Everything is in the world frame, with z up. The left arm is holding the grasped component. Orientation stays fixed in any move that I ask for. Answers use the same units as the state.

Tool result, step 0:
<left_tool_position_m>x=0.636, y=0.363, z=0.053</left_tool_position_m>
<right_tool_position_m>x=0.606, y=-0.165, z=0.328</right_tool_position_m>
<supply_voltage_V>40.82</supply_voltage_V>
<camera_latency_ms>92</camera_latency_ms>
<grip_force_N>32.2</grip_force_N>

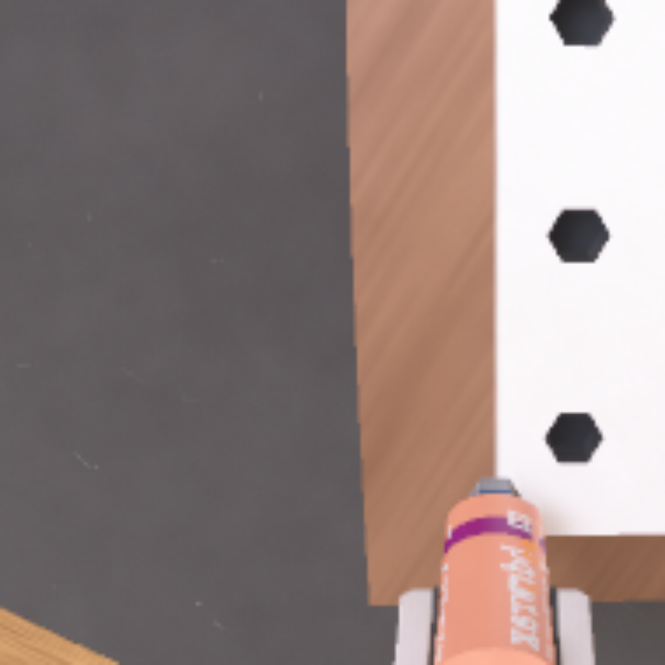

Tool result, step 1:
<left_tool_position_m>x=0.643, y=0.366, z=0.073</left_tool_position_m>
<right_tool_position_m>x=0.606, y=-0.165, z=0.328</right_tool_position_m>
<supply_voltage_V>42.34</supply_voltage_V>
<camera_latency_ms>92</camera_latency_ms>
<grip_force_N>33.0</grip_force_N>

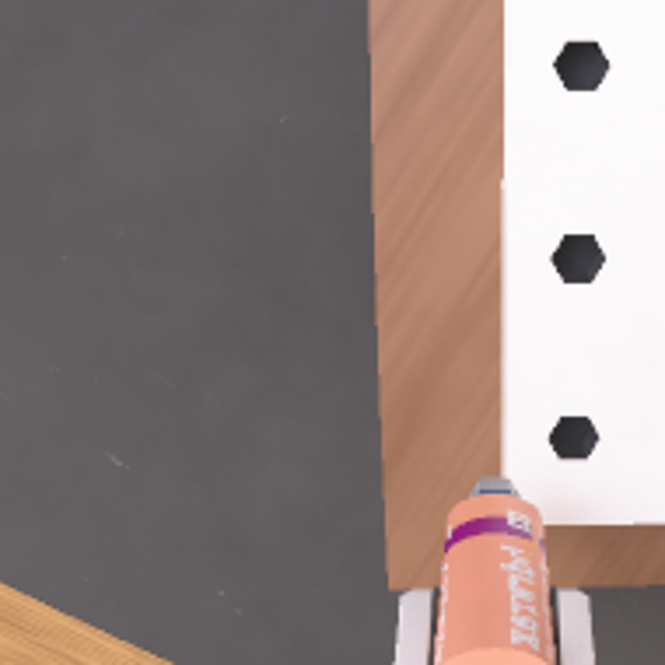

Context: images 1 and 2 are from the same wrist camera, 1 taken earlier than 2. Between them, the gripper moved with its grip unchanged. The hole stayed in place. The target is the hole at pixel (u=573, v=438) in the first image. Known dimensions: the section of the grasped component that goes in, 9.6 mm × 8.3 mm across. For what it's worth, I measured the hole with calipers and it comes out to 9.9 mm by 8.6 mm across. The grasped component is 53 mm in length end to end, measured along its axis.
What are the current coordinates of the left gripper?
x=0.643, y=0.366, z=0.073
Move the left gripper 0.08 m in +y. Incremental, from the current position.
x=0.000, y=0.080, z=0.000
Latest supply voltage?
42.34 V
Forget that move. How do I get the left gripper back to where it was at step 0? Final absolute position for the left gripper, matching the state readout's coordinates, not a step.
x=0.636, y=0.363, z=0.053
